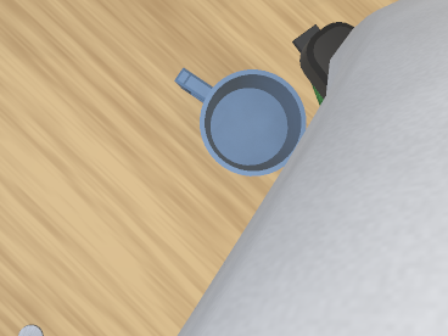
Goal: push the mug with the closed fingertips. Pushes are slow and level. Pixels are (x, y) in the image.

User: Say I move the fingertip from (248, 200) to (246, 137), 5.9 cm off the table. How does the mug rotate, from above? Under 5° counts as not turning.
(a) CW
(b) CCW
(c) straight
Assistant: c
